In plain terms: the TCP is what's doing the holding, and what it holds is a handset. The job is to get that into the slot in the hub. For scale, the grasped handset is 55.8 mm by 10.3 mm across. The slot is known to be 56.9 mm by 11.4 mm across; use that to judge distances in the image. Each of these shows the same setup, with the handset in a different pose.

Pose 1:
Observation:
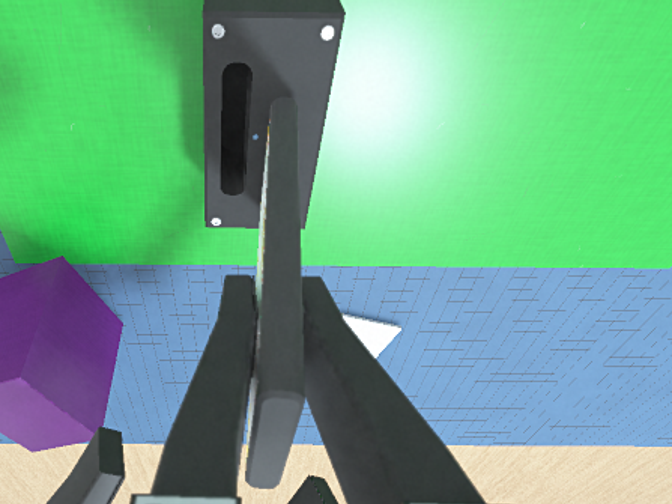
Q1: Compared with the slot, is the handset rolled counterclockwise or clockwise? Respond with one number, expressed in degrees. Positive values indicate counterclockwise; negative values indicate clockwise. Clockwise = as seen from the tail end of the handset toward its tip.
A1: 0.0
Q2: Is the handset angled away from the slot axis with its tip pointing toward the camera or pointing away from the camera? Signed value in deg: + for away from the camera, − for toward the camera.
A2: -1.2
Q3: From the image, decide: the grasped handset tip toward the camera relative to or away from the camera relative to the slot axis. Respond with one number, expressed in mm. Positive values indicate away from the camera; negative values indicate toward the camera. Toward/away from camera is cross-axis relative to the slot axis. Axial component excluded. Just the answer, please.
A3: +11.9
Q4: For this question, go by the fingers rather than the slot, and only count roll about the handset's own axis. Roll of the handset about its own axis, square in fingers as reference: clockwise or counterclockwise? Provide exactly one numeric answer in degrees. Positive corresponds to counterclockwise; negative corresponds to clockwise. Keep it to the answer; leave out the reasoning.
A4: +0.1
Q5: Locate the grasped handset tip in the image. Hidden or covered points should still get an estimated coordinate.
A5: (277, 161)
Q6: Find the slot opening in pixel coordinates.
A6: (234, 136)
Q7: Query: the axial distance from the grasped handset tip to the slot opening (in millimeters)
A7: 2.6 mm

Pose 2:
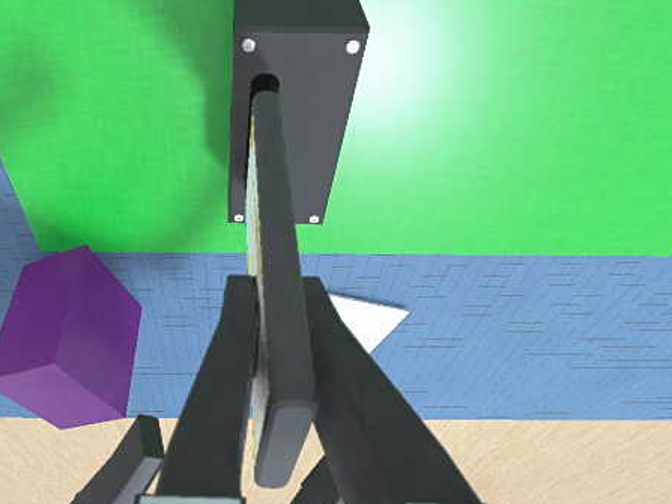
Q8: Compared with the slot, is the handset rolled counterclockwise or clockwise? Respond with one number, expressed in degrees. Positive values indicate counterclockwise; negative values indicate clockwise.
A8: 0.0
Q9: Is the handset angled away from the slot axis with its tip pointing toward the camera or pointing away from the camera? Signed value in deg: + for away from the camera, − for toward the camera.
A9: -0.1
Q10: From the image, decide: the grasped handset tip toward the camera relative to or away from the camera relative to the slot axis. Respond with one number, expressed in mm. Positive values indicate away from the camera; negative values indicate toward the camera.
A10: -0.2
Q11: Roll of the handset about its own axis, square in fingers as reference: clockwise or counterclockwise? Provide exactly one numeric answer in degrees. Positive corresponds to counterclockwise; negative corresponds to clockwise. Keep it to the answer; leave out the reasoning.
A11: 0.0
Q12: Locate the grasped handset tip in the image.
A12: (260, 155)
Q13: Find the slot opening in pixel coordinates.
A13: (260, 140)
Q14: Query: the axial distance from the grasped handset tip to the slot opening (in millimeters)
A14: 11.6 mm

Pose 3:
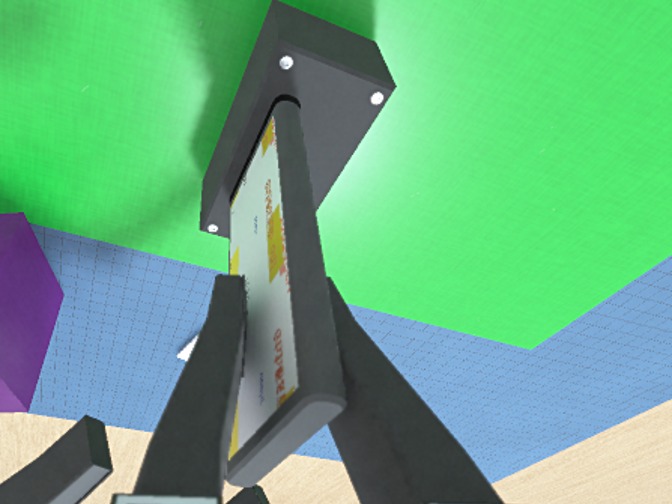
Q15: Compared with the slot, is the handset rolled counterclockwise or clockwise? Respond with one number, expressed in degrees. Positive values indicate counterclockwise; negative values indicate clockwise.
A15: 0.0
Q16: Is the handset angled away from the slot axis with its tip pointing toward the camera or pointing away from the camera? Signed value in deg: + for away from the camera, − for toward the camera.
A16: +0.2
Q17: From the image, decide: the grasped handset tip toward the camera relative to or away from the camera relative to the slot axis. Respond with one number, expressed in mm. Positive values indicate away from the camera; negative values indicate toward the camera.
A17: +0.1
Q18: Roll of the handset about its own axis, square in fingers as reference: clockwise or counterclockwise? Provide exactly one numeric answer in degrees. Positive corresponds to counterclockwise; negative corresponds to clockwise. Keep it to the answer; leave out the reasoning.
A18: -18.9
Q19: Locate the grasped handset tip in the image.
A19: (261, 162)
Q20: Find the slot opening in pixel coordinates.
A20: (261, 158)
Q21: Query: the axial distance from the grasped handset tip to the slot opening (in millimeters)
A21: 2.7 mm

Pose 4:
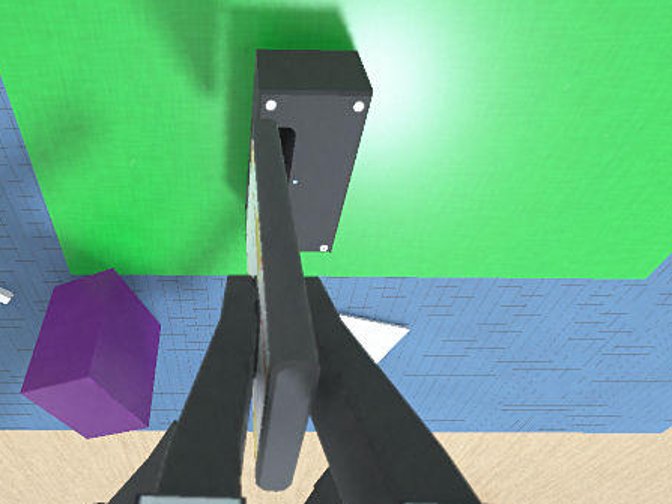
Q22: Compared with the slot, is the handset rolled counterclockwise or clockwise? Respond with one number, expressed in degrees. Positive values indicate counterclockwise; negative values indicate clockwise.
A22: 0.0
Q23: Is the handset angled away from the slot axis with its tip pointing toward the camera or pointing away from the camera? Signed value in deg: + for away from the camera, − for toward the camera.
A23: +6.9
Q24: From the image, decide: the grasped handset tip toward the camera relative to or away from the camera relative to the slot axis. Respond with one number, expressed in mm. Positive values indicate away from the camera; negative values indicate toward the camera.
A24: -18.1
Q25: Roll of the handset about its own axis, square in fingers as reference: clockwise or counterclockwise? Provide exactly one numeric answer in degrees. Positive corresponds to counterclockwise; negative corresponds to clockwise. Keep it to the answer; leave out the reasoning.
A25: 0.0
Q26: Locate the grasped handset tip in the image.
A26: (260, 181)
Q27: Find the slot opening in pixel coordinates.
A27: (277, 181)
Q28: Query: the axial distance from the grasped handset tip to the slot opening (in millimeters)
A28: 24.9 mm

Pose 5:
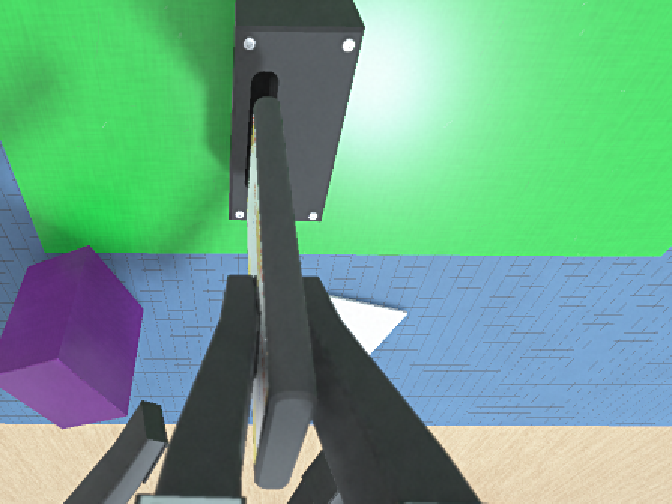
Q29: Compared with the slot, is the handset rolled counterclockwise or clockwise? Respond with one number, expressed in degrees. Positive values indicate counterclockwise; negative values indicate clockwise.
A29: 0.0
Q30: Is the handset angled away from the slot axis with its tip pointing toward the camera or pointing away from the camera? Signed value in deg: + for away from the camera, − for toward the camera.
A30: 0.0
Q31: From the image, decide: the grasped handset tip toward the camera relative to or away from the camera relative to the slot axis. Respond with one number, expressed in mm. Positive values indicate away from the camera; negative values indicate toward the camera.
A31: 0.0
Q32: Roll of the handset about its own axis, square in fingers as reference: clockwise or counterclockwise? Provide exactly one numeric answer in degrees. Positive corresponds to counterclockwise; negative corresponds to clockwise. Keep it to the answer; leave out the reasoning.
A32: 0.0
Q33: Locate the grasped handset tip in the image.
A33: (261, 161)
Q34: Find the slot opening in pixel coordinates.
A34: (260, 137)
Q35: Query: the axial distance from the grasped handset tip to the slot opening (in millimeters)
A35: 19.4 mm

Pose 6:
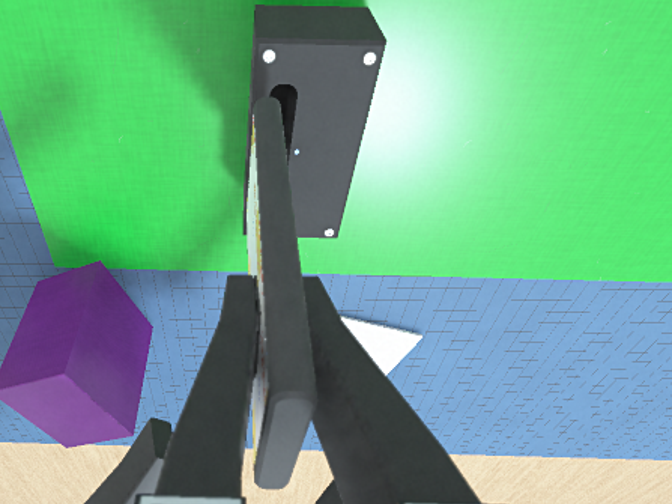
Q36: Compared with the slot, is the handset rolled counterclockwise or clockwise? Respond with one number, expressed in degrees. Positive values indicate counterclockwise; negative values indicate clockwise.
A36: 0.0
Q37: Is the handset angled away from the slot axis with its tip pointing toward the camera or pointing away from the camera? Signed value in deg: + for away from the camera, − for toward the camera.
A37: -3.1
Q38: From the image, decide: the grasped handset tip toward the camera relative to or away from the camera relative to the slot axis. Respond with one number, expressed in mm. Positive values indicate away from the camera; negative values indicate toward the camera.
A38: -2.7
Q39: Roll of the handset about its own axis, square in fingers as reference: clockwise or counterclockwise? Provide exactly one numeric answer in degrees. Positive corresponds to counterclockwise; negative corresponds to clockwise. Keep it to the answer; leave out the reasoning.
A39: 0.0
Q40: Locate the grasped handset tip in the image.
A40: (261, 161)
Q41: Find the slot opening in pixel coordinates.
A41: (277, 151)
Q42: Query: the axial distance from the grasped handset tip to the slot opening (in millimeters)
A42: 12.3 mm

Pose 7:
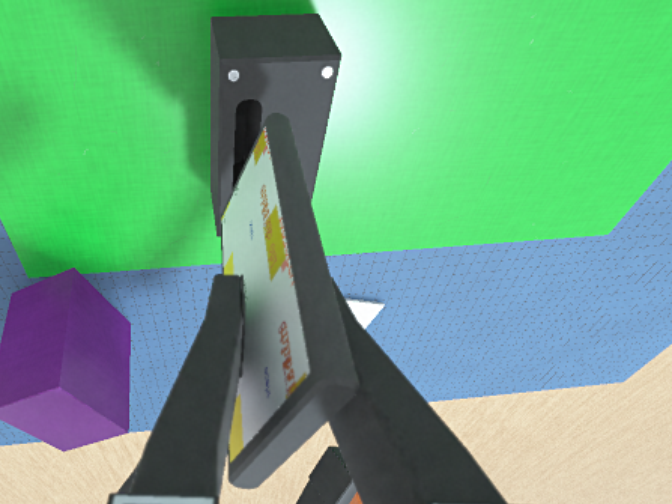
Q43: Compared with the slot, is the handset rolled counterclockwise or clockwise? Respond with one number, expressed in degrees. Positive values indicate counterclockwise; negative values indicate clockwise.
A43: -21.0
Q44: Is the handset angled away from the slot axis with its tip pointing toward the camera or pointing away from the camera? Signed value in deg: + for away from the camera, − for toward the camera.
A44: +6.4
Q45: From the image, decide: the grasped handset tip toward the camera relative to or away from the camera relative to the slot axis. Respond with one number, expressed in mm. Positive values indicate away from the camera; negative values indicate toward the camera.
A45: -5.0
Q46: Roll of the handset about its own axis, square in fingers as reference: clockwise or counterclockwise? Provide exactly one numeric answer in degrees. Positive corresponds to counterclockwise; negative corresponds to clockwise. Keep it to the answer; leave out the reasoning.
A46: -20.7
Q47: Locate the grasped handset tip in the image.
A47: (252, 173)
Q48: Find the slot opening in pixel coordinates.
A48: (245, 159)
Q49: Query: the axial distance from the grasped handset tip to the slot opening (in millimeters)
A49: 18.1 mm

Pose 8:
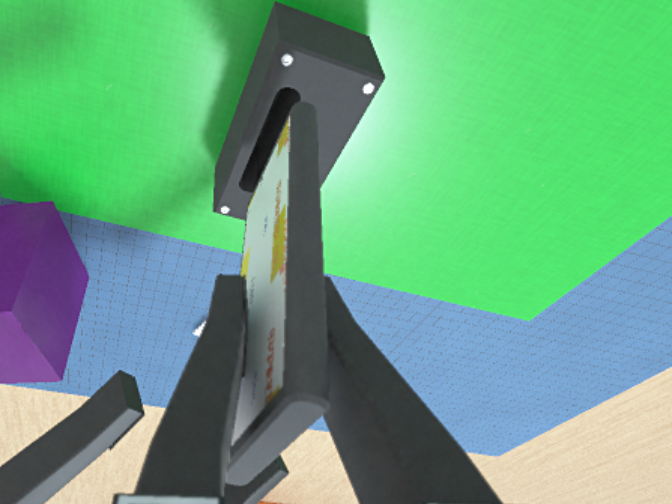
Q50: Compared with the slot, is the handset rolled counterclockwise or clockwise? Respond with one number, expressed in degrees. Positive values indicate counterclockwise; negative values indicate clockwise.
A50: +0.2
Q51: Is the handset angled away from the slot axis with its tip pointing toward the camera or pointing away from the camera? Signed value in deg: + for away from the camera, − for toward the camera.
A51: +2.2
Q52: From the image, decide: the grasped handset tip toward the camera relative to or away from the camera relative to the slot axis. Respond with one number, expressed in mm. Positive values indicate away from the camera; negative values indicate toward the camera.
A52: -9.7
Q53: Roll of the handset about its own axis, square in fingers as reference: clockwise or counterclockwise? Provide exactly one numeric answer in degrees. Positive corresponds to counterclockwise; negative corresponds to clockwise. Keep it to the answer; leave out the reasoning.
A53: -16.8
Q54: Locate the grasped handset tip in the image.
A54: (279, 162)
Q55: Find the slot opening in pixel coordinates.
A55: (267, 145)
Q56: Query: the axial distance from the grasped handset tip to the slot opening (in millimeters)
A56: 30.1 mm
